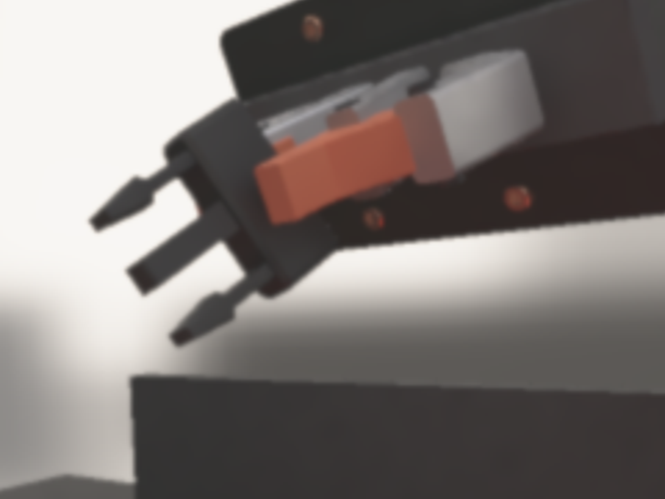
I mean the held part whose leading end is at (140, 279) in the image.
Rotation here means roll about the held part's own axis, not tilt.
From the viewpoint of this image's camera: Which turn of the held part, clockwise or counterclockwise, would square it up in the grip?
Clockwise
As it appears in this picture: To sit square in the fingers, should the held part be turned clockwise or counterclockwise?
Clockwise
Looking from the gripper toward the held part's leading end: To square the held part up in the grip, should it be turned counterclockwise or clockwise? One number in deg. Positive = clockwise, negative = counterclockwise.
-15.5
